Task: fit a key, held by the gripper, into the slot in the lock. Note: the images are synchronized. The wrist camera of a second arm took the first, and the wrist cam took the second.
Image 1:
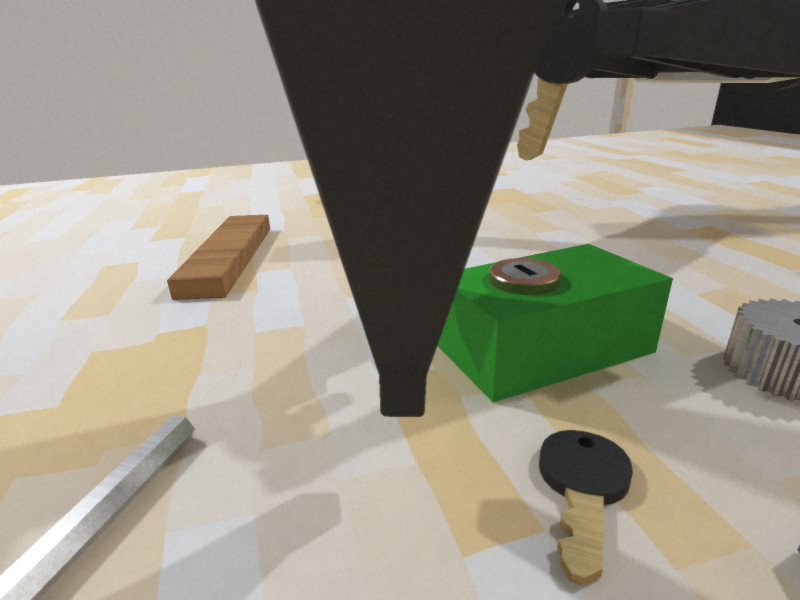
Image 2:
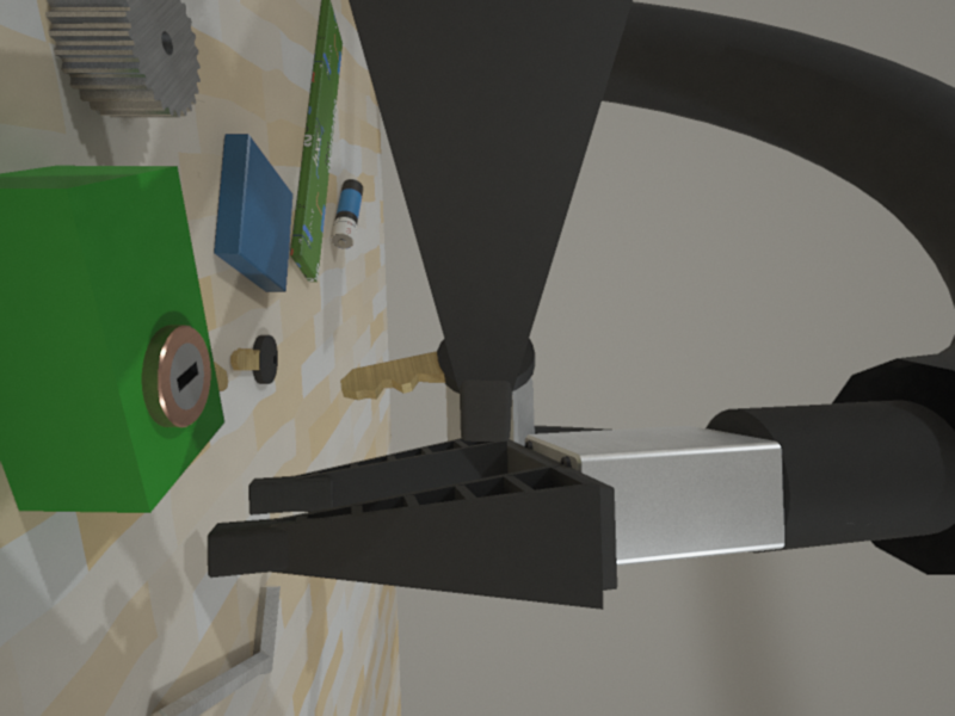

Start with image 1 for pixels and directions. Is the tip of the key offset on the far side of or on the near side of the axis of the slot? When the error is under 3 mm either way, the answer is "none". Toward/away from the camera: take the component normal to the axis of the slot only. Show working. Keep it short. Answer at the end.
Image 1: leading end at [525, 158], slot at [525, 270]
Image 2: leading end at [341, 388], slot at [187, 376]
Let g be the gap along the axis, d the offset away from image 1's camera, and s the offset to the right in image 1
s ≈ -2.7 mm
In image 1 it looks 32.9 mm out along the axis: 0.93 g + 0.38 d = 32.9
In image 2 it looks 30.1 mm out along the axis: 0.89 g - 0.44 d + 0.09 s = 30.1
Solving: g = 34.8 mm, d = 1.4 mm
=> none
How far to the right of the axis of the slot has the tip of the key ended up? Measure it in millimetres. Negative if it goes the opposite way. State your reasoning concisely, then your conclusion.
Leading end at [525, 158], slot at [525, 270]
Gap along the axis ≈ 34.9 mm
Pushed straight in, it lands at [516, 267]
Its miss has a component of 8.6 px left
Scale that way ≈ 3.16 px/mm
Offset = 8.6 / 3.16 = 2.7 mm
=> -2.7
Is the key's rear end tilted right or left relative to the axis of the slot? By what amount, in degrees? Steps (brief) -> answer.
Leading end at [525, 158]
30 mm back along its center line: [562, 47]
If it were straight, that would be at [533, 44]
The difference has a component of 29.1 px right
At about 3.93 px/mm, that's 29.1 / 3.93 = 7.4 mm
Its rear end leans asin(7.4 / 30) = 14° that way, so its leading end points left
=> right, 14°
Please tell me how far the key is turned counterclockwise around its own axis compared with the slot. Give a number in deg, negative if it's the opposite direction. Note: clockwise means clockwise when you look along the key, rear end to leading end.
17
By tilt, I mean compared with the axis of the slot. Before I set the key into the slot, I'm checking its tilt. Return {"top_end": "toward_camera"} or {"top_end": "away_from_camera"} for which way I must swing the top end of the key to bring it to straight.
{"top_end": "away_from_camera"}
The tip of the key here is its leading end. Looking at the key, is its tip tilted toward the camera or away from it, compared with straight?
away
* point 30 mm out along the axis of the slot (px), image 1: [533, 176]
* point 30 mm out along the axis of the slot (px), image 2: [322, 377]
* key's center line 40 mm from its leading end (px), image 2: [519, 350]
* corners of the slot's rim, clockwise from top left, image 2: [176, 378], [196, 360], [198, 374], [178, 392]
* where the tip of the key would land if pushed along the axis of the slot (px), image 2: [182, 386]
